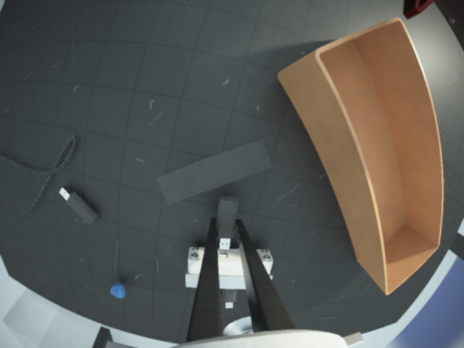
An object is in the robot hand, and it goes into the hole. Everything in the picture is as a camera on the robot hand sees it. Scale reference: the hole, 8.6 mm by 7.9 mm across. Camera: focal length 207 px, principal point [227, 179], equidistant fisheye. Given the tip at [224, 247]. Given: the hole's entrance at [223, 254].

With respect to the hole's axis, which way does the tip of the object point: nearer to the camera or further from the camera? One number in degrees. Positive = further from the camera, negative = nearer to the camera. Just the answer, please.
0
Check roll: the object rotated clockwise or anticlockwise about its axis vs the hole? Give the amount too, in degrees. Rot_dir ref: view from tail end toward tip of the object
Hard to tell from this view: somewhere between 22 deg clockwise and 22 deg anticlockwise. A closer look or another angle would help.
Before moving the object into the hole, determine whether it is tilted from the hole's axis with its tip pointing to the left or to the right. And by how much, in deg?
0 deg
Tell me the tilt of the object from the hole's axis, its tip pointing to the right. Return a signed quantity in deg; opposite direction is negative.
0
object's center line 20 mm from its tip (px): [226, 227]
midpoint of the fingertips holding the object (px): [225, 221]
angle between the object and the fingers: 90 deg
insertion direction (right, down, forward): [-0.09, 0.95, 0.29]
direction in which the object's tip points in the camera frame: [-0.09, 0.95, 0.29]
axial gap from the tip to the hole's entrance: 8.8 mm
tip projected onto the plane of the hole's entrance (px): [223, 254]
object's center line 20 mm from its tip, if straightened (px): [226, 227]
